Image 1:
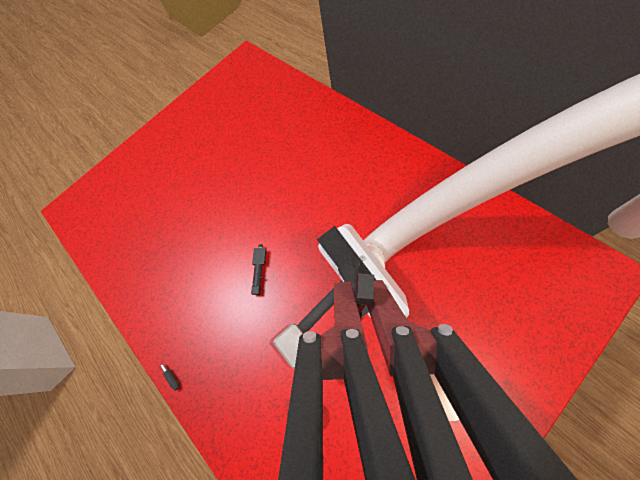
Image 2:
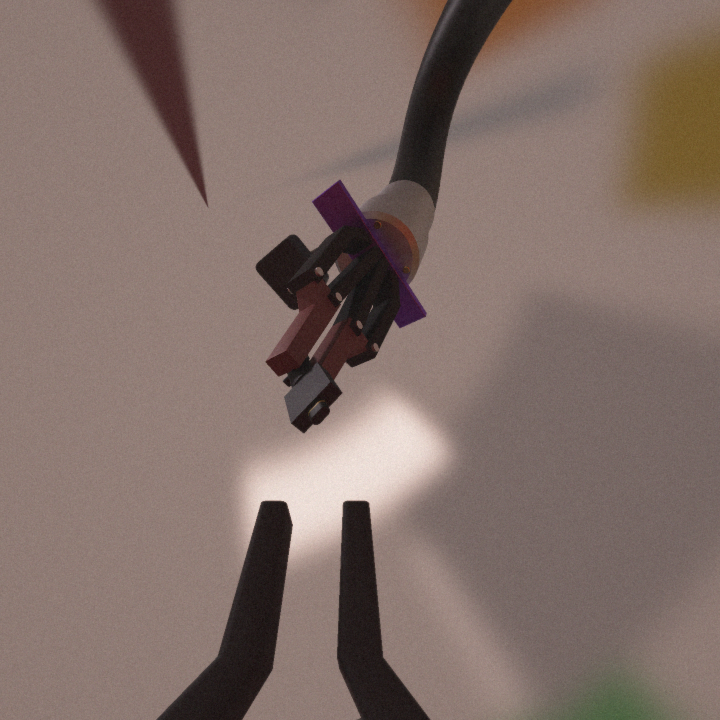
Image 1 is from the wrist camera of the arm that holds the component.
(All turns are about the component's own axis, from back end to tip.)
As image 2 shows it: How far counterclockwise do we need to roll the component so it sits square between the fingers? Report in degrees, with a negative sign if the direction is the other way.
-8
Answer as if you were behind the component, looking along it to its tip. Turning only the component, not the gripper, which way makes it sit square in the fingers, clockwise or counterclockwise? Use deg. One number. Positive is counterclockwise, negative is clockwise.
8
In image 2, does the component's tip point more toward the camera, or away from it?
toward
